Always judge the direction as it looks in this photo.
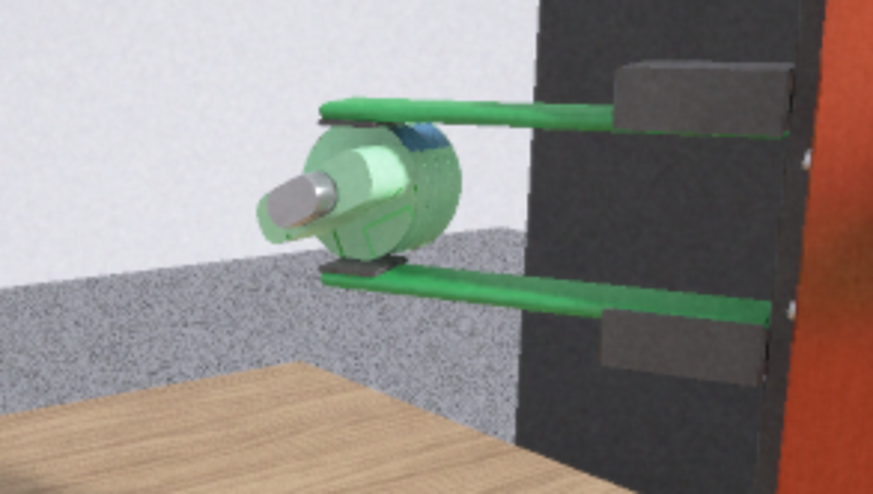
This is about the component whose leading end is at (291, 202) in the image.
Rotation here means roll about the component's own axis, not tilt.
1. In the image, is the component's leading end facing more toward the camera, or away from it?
toward
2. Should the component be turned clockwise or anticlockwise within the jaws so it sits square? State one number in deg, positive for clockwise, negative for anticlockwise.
+26
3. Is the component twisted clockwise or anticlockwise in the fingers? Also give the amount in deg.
26 deg anticlockwise
